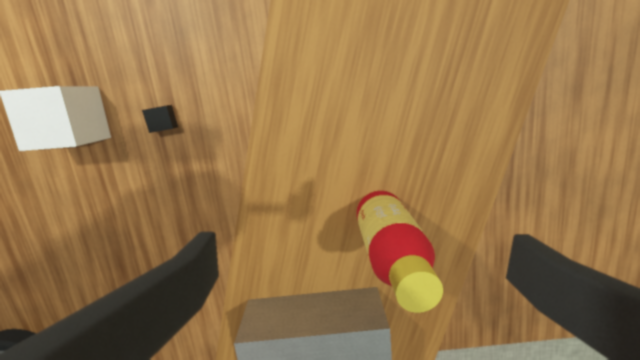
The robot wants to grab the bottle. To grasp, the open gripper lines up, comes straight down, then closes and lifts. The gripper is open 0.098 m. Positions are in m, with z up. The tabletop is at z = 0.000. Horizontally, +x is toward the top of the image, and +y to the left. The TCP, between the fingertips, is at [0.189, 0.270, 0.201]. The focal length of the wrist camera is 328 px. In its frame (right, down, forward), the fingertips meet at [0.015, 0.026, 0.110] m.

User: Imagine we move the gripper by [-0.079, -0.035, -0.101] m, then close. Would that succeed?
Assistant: No

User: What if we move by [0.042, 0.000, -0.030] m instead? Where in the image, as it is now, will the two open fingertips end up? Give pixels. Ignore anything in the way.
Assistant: [232, 120] and [483, 123]

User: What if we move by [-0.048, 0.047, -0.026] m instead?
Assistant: [138, 322] and [356, 323]
